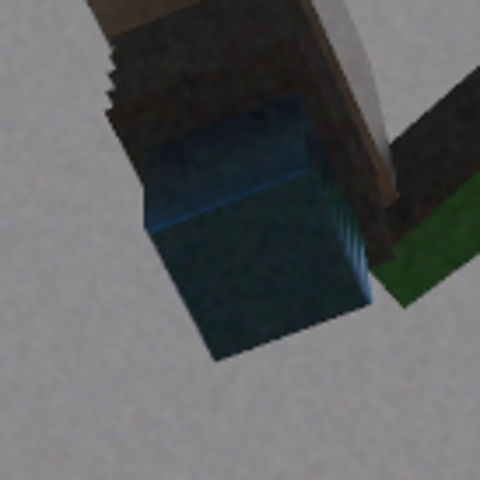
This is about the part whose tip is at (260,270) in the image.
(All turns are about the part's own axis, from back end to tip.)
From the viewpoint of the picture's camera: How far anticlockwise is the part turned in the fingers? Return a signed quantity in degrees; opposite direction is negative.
-16
